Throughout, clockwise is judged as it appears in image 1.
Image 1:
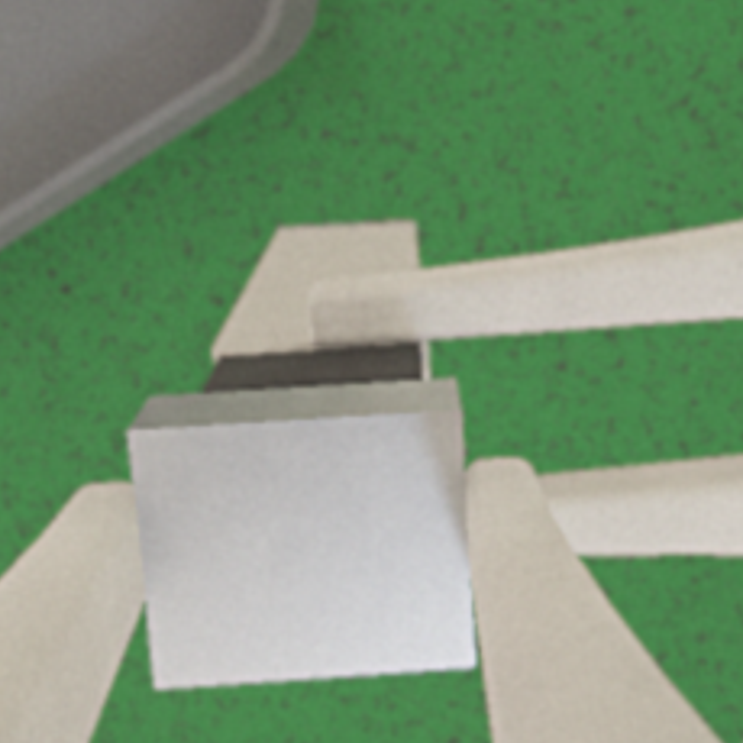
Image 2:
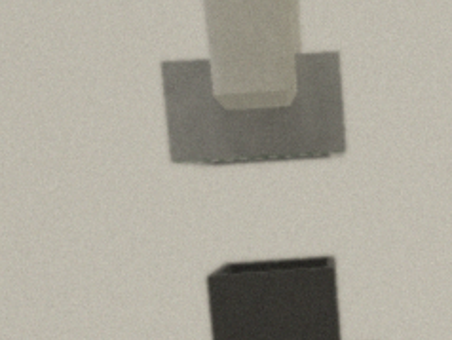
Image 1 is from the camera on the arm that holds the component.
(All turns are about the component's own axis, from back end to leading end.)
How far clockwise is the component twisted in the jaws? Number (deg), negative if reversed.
0
